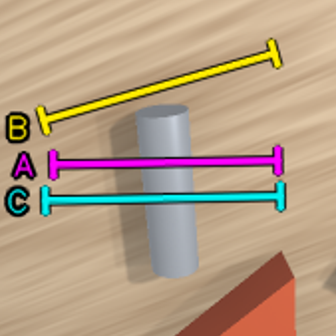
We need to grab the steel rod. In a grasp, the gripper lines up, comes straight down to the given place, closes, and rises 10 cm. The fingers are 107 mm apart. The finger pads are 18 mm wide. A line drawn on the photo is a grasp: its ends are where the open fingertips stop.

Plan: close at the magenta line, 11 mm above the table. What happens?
It's held firmly, and lifts cleanly.
